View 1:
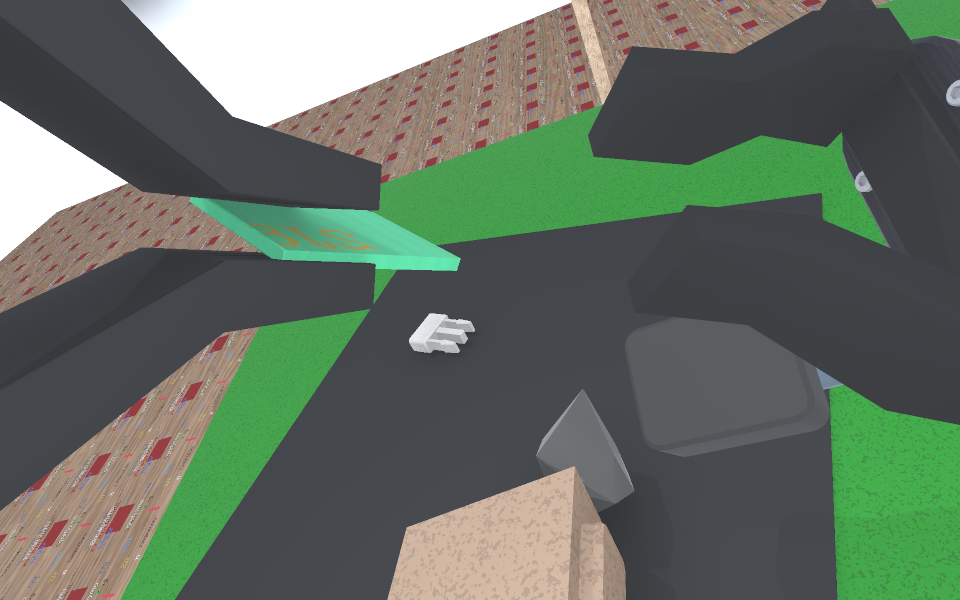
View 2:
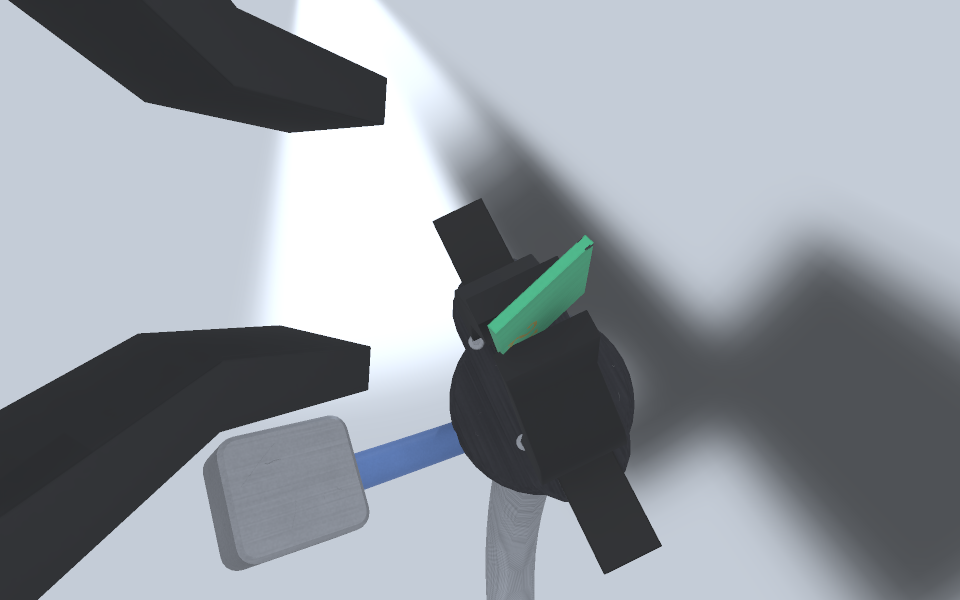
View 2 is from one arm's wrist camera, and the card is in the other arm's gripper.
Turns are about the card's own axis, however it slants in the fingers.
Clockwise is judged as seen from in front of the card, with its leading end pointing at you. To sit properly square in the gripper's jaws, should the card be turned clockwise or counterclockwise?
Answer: Clockwise
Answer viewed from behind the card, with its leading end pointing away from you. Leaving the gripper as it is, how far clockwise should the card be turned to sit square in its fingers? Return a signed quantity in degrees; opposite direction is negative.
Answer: -18
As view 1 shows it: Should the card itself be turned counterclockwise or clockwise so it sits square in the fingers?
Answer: Counterclockwise
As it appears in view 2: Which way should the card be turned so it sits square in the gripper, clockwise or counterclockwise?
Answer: Clockwise
